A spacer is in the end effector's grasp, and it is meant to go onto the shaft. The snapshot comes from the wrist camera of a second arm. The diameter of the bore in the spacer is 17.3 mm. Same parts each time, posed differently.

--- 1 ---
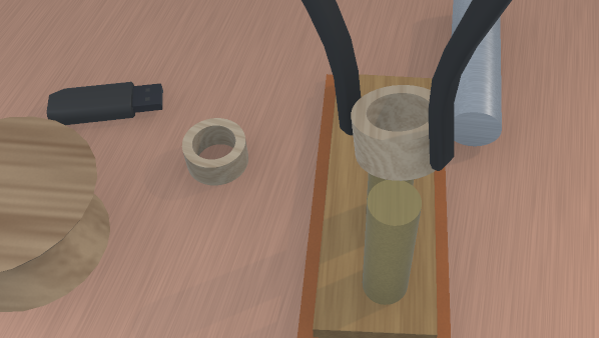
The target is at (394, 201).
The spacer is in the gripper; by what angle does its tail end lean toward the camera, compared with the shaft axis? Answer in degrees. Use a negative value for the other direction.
-15
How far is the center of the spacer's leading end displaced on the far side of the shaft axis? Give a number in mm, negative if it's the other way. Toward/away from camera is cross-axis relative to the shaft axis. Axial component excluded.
0
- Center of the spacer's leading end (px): (402, 150)
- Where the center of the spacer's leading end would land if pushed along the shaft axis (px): (395, 202)

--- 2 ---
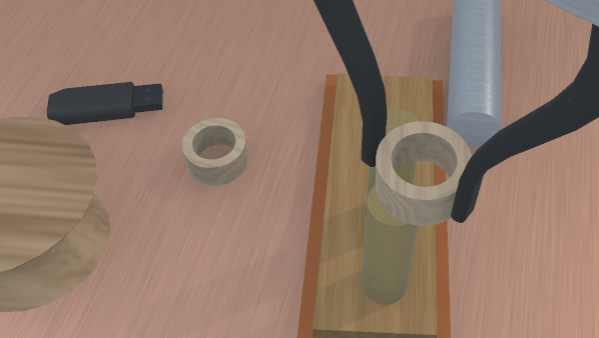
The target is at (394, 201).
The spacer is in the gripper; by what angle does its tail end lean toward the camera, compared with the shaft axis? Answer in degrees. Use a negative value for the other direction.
+1
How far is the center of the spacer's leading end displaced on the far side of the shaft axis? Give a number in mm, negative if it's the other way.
-4
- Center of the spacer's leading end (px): (421, 186)
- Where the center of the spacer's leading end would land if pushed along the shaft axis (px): (416, 216)

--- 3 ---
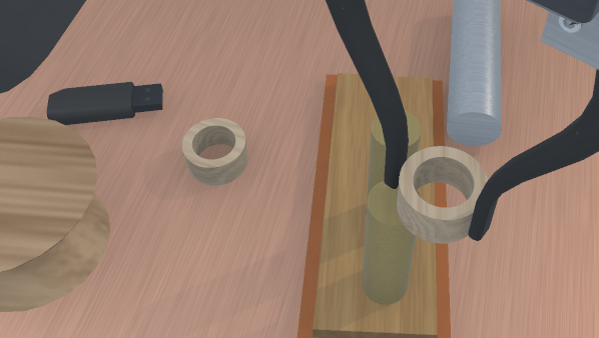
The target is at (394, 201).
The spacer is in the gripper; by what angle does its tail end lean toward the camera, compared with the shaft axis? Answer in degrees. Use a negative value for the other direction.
0
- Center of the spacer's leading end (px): (439, 206)
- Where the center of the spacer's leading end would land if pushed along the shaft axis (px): (438, 207)
